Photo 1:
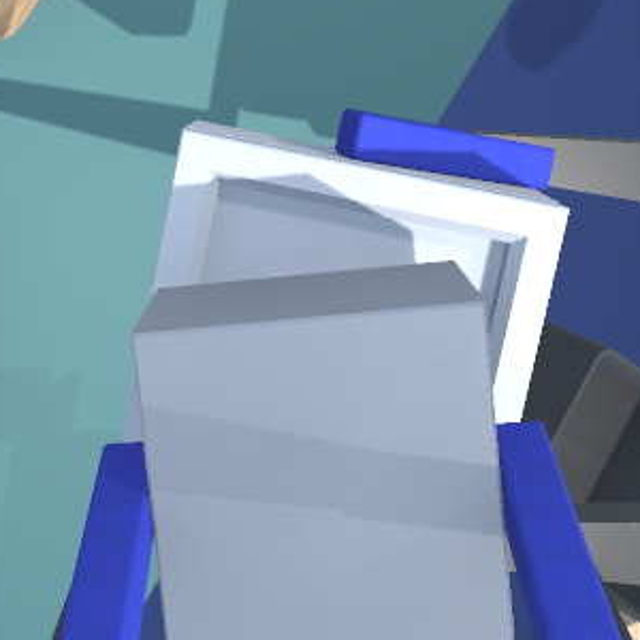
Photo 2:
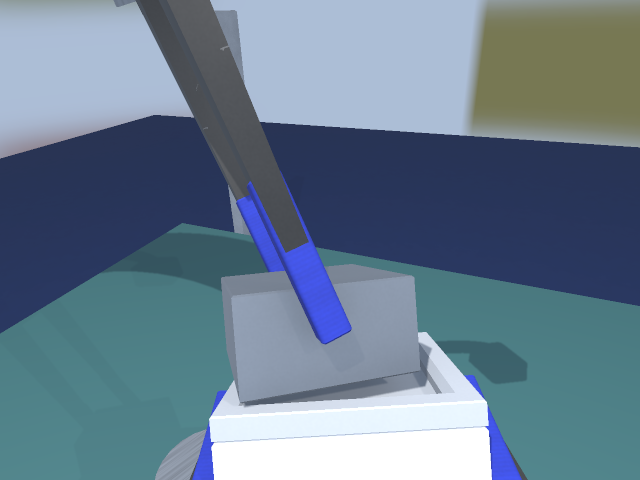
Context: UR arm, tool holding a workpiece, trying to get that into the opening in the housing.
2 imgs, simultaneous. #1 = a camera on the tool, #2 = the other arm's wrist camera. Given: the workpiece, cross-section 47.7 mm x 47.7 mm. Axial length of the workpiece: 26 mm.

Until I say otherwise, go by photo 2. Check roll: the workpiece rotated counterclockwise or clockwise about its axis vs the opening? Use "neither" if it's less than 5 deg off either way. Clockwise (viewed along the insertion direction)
Counterclockwise

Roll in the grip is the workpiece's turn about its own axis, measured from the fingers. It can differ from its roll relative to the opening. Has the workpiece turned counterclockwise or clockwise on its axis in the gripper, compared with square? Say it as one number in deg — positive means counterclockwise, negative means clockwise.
+2

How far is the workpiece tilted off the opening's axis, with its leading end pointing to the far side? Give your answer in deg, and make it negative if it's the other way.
0

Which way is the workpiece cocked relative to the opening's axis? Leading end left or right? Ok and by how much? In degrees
0 deg

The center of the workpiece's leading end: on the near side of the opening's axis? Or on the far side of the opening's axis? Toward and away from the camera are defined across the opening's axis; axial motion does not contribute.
Far side

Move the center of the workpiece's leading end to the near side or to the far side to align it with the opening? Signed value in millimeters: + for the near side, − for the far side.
+0.9
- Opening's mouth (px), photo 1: (335, 359)
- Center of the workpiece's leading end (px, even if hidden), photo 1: (319, 417)
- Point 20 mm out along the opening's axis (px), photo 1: (340, 404)
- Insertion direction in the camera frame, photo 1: [0.02, -0.08, 1.00]
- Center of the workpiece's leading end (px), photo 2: (311, 361)
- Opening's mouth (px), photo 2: (343, 364)
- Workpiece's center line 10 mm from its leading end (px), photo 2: (309, 328)
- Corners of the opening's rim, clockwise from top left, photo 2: (274, 347), (409, 338), (444, 390), (247, 402)
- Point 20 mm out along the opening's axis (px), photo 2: (338, 298)
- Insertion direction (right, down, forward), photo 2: [0.07, 1.00, 0.03]
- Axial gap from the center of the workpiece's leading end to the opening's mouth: 1.5 mm
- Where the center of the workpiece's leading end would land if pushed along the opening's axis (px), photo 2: (312, 365)
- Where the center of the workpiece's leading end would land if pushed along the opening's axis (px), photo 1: (319, 413)

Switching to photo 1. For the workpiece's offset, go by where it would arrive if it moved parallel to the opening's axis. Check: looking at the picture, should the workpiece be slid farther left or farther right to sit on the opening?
Farther right
